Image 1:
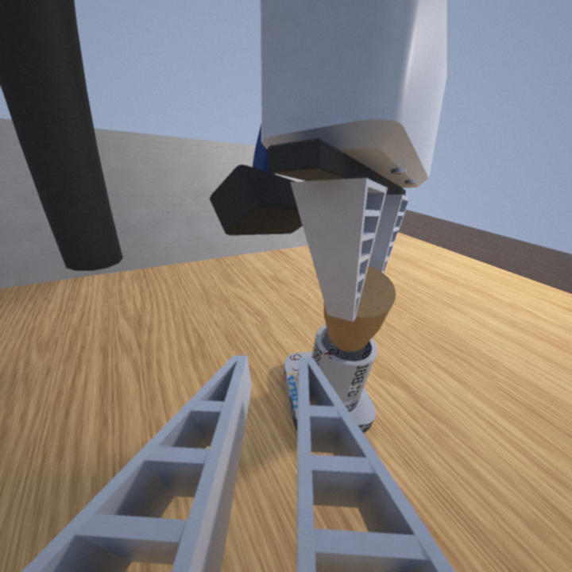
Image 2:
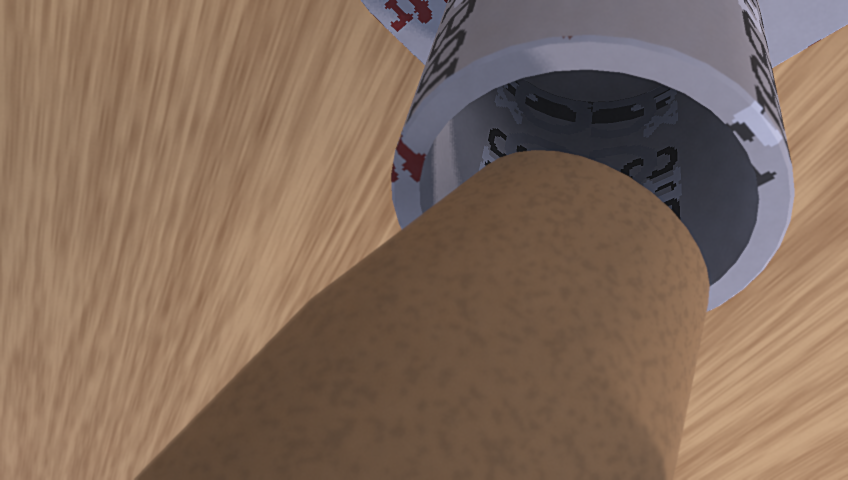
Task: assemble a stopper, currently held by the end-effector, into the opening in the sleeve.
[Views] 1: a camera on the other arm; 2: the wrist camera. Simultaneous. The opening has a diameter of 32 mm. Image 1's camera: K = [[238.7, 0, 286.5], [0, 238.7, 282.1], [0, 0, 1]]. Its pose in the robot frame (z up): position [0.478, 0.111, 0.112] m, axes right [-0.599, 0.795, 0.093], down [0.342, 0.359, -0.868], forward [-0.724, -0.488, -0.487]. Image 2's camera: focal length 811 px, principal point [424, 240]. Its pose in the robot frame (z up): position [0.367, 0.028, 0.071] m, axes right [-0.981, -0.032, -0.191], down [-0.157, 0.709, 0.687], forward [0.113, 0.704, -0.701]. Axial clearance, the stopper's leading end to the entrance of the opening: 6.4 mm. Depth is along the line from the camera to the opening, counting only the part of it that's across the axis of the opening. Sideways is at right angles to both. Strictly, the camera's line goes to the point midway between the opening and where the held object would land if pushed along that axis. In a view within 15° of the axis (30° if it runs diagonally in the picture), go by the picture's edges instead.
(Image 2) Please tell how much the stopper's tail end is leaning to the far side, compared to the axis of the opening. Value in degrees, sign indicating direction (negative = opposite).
+2
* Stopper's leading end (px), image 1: [347, 333]
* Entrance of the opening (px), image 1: [345, 341]
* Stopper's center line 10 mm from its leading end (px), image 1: [350, 324]
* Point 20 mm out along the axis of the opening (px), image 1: [353, 315]
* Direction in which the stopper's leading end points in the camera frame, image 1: [0.07, 0.67, 0.74]
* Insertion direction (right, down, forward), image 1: [-0.09, 0.87, 0.49]
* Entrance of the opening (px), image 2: [581, 212]
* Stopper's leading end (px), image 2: [577, 258]
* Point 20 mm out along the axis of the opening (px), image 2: [567, 379]
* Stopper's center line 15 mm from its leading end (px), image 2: [499, 379]
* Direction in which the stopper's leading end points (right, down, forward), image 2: [0.52, -0.64, 0.57]
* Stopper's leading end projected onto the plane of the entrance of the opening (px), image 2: [581, 211]
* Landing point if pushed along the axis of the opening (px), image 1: [345, 341]
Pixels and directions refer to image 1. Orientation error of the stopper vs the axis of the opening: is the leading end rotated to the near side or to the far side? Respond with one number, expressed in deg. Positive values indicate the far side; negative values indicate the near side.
+21
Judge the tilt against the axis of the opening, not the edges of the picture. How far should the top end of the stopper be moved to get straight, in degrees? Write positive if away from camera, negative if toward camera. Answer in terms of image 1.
+21°
